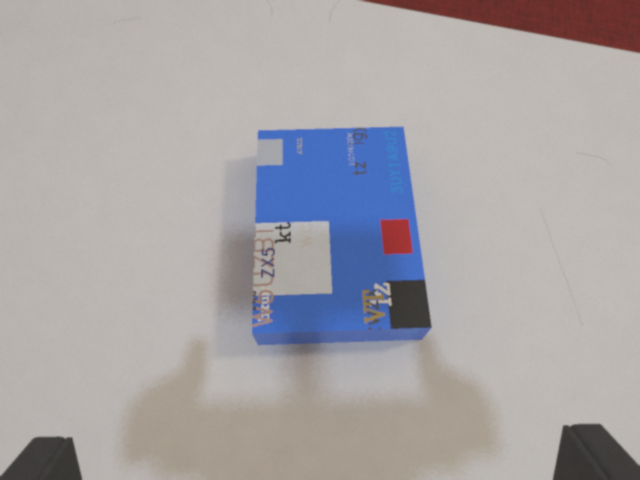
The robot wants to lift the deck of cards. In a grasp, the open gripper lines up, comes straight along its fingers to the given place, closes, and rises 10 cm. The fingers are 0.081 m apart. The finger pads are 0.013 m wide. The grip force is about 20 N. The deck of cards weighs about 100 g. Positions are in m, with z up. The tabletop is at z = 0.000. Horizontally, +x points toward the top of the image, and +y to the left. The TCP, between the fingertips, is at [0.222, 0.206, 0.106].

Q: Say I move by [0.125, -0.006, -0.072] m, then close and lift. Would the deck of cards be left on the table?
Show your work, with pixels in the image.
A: Open fingertips: [237, 138] and [428, 135]
Their height above the table: 0.034 m
Way in: clear.
Between the pads: nothing. They close 0.015 m to the side of it.
Answer: Yes

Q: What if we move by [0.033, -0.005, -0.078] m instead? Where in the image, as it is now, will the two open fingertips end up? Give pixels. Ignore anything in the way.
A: [217, 359] and [448, 354]

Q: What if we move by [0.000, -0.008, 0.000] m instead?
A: [128, 465] and [604, 454]

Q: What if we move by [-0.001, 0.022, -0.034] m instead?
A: [52, 471] and [397, 462]
